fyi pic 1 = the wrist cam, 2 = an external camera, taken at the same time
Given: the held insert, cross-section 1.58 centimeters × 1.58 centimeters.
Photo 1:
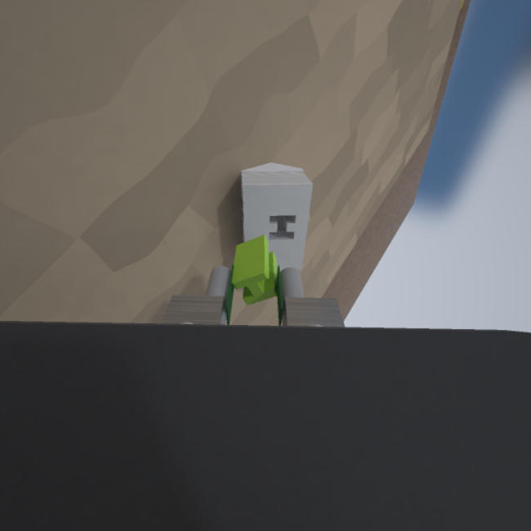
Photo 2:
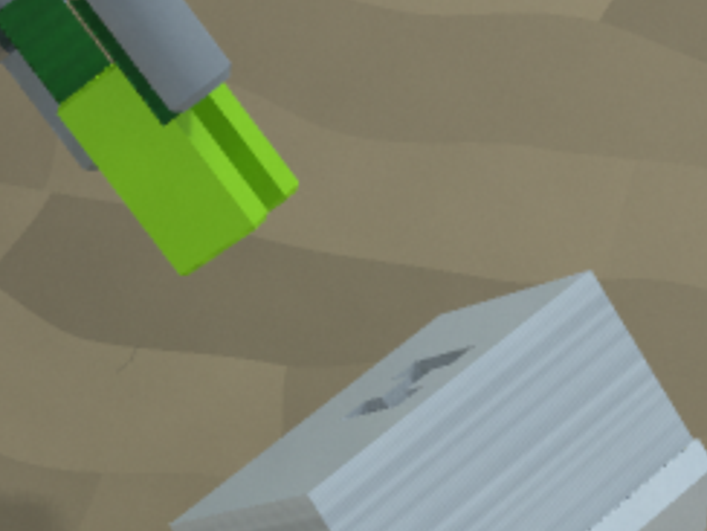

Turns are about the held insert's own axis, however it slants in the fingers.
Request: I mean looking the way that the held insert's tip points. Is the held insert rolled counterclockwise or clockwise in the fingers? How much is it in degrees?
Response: Counterclockwise, 26 deg
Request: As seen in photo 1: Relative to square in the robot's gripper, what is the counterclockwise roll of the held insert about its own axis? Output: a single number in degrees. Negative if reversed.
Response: +26
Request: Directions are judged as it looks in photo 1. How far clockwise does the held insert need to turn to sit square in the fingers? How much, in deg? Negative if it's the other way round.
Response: +26
